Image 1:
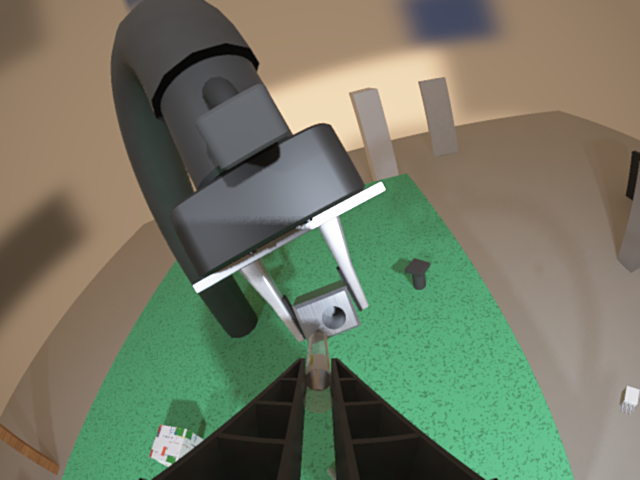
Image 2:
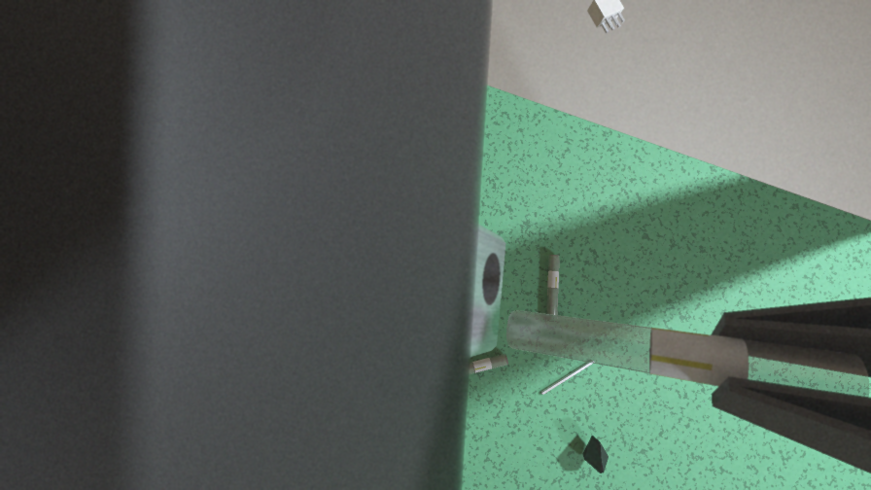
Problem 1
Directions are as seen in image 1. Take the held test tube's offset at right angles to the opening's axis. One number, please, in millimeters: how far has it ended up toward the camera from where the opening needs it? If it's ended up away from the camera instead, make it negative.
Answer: -11 mm
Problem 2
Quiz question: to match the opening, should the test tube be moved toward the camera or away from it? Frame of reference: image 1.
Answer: Toward it
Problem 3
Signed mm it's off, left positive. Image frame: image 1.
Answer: 10 mm
